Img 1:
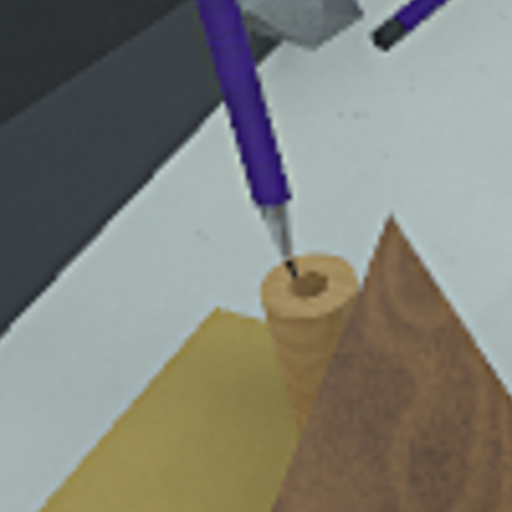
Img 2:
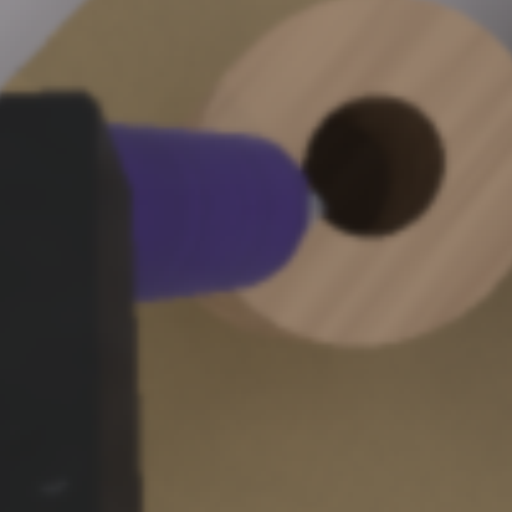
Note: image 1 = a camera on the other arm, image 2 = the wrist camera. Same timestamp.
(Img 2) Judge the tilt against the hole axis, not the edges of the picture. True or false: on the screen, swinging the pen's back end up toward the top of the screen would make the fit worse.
False
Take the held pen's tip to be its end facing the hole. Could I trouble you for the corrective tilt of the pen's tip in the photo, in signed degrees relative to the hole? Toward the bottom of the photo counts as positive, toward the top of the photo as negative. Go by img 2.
+2.5°
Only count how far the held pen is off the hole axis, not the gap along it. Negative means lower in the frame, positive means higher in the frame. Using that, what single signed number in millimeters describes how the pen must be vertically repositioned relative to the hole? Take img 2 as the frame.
+2.5 mm
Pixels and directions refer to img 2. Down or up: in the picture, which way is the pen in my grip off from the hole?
down
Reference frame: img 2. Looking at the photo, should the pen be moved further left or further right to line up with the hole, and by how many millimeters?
Further right, 2.9 mm
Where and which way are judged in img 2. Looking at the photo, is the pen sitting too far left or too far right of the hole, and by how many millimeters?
Too far left, 2.9 mm
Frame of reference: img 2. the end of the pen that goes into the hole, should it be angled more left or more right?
left
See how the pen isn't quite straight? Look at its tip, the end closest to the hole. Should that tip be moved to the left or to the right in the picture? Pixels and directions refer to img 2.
Left
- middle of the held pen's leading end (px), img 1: (294, 277)
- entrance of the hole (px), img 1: (308, 285)
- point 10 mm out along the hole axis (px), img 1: (299, 248)
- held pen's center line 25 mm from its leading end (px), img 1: (262, 162)
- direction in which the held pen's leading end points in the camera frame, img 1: [0.18, 0.89, 0.42]
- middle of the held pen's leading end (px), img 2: (319, 209)
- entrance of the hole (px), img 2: (374, 165)
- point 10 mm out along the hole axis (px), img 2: (398, 156)
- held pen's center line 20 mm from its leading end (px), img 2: (215, 212)
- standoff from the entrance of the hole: 0.3 mm
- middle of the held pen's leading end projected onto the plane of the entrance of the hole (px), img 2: (318, 209)
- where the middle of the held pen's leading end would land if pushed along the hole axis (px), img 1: (294, 278)
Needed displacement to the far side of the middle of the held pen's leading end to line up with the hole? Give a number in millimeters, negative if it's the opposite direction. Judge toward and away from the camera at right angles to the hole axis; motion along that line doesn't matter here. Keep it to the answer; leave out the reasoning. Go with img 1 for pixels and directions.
-3.1
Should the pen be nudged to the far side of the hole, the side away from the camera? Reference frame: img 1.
No
